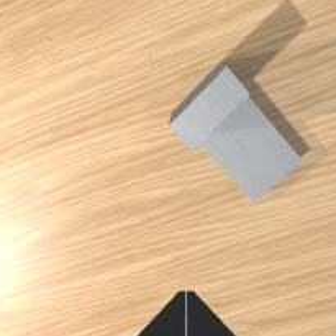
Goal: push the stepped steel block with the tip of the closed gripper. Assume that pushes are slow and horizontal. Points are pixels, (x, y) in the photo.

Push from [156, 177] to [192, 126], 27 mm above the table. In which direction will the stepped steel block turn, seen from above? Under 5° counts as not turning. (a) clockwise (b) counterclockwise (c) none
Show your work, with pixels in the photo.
In the photo, it goes mostly up.
The center of mass is at [223, 122].
The push's line passes left of the center of mass.
Pushing up, left of the center of mass, turns it clockwise.
Answer: a
